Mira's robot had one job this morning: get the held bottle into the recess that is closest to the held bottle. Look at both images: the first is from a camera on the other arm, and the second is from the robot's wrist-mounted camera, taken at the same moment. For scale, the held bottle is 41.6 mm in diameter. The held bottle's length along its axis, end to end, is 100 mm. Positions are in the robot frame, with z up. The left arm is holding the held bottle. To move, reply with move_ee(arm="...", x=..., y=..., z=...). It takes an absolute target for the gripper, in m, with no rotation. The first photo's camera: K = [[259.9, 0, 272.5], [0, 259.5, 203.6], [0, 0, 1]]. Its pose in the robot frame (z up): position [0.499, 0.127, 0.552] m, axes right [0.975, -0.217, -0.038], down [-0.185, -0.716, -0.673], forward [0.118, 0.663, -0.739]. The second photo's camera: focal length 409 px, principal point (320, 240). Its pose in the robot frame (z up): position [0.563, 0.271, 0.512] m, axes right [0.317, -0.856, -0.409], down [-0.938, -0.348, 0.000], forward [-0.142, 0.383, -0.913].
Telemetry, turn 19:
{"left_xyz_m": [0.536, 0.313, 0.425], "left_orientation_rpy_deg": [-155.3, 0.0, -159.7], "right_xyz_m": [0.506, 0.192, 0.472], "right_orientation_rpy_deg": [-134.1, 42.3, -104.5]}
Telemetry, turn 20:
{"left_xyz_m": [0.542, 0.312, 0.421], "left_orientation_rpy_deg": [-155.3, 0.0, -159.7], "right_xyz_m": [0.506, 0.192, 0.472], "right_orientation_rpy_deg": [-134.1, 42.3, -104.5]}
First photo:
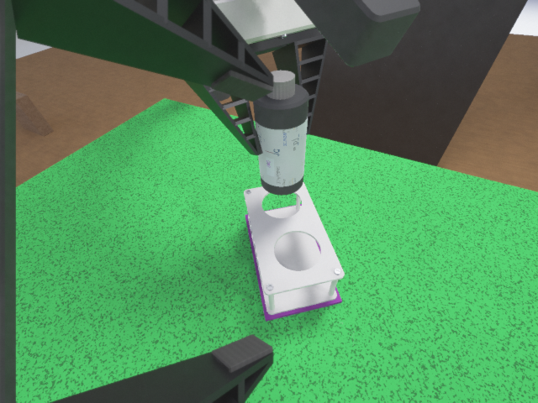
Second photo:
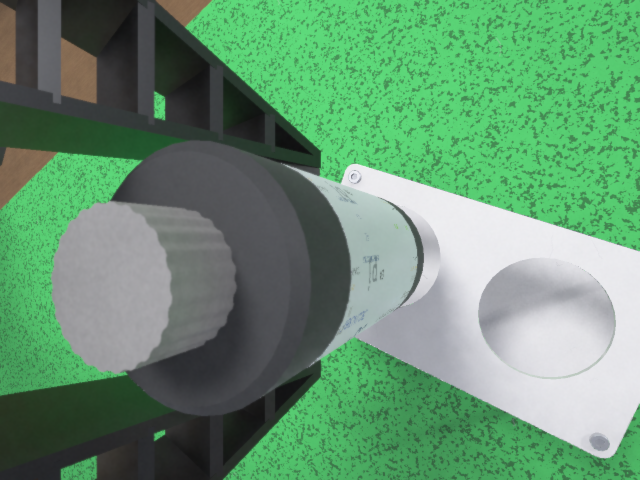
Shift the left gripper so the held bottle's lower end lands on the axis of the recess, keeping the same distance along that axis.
move_ee(arm="left", x=0.541, y=0.311, z=0.421)
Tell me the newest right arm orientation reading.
[-134.1, 42.3, -104.5]
